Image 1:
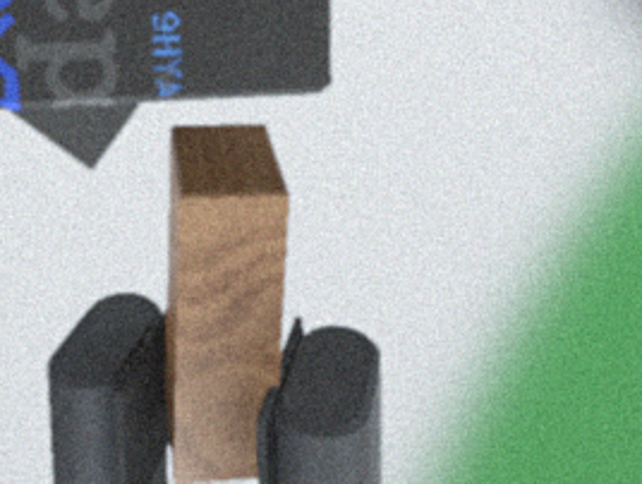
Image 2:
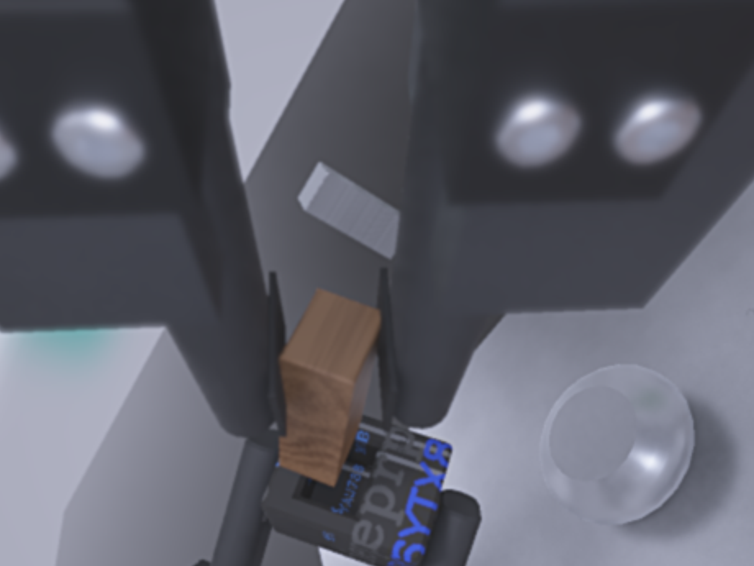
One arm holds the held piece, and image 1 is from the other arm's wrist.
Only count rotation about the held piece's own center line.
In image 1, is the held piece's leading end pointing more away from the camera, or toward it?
toward

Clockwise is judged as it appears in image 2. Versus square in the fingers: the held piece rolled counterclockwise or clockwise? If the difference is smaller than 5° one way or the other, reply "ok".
clockwise

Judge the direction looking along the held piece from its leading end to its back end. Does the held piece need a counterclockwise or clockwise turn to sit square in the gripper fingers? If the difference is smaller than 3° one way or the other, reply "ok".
clockwise

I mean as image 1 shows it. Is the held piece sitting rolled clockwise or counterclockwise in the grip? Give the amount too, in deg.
23° counterclockwise

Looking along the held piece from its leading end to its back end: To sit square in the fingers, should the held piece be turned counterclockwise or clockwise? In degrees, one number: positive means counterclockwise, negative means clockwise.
-23
